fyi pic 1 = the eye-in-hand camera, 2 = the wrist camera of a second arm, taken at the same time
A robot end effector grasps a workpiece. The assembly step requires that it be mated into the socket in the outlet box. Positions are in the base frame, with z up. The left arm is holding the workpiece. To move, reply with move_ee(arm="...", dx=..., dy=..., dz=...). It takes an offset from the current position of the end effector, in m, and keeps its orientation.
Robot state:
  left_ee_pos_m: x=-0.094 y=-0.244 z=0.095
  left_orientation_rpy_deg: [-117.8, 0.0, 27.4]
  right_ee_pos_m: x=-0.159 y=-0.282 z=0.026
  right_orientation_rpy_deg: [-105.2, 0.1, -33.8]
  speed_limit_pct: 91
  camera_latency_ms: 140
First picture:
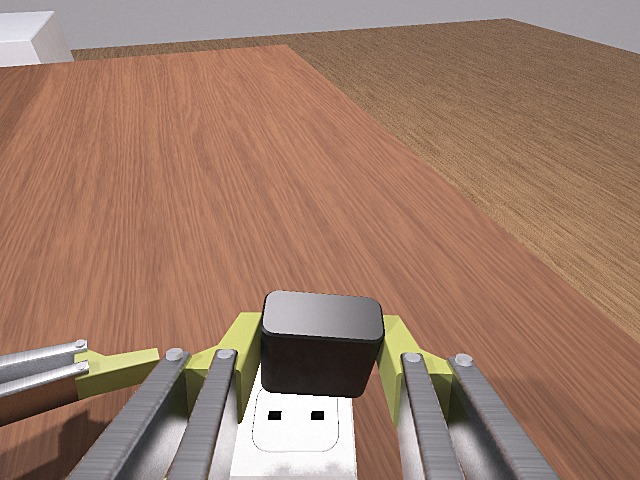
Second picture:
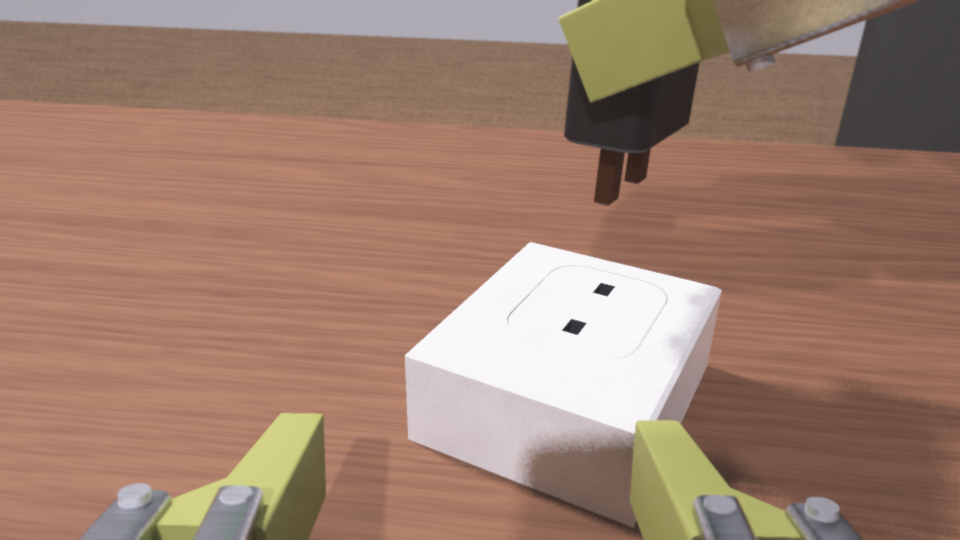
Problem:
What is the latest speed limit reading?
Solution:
91%

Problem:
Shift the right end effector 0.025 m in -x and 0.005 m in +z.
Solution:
move_ee(arm="right", dx=-0.025, dy=0.000, dz=0.005)
